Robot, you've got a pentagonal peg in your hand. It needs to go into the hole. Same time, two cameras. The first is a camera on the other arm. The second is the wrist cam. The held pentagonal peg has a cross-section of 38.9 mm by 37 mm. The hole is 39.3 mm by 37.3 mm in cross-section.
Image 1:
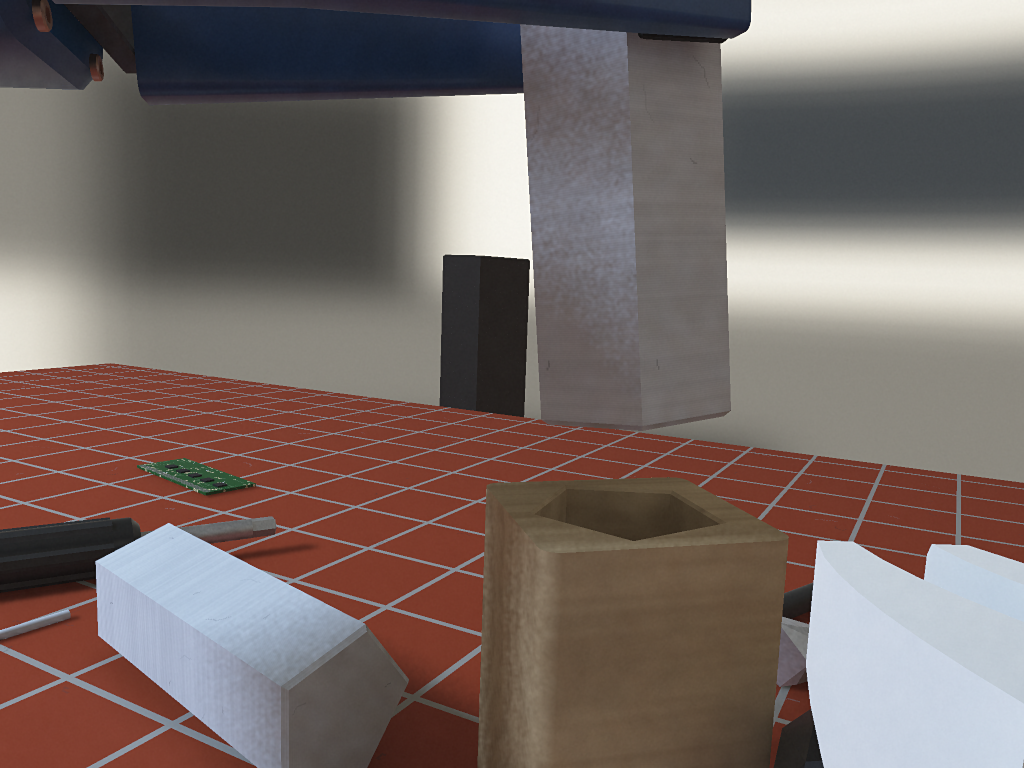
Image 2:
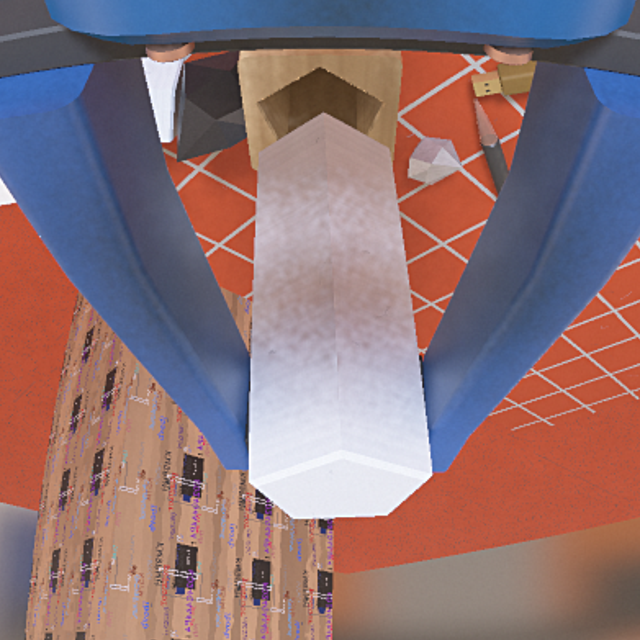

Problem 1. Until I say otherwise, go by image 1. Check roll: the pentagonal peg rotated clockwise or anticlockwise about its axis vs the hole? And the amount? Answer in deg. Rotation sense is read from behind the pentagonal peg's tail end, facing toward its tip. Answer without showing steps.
0°
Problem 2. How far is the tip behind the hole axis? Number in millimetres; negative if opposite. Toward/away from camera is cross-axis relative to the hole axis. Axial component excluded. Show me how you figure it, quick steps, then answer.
Image 1: tip at (632, 416), hole at (624, 508)
Image 2: tip at (324, 162), hole at (320, 117)
Let g be the gap along the axis, d the offset away from image 1's camera, and s the offset to the right in image 1
s ≈ 0.7 mm
In image 1 it looks 19.7 mm out along the axis: 0.96 g + 0.28 d = 19.7
In image 2 it looks 1.5 mm across the axis (right is positive): 0.93 d - 0.36 s = 1.5
Solving: g = 20.0 mm, d = 1.9 mm
Answer: 1.9
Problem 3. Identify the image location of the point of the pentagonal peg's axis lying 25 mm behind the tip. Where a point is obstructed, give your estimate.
(628, 299)
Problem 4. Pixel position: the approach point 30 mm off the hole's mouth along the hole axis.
(632, 370)
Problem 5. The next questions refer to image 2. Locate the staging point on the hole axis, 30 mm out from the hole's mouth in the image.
(318, 183)
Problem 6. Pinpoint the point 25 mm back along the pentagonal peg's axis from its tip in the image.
(327, 219)
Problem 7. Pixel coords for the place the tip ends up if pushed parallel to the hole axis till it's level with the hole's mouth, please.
(325, 120)
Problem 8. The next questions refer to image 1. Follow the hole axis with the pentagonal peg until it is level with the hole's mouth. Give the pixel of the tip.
(627, 506)
